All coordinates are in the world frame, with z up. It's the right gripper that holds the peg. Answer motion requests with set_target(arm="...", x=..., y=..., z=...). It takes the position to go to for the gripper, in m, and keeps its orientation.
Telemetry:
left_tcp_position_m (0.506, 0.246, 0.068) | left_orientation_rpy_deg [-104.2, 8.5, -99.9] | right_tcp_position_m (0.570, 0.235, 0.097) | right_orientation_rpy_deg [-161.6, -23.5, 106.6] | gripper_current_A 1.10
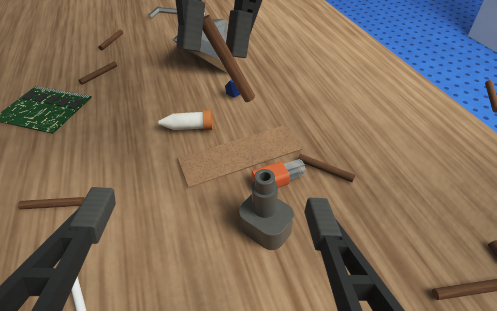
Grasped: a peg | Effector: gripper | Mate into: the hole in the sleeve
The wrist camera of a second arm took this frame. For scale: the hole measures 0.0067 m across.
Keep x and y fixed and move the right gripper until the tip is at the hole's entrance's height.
set_target(arm="right", x=0.570, y=0.235, z=0.052)
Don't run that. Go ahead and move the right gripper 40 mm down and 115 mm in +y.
set_target(arm="right", x=0.570, y=0.350, z=0.057)
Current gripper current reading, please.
1.10 A
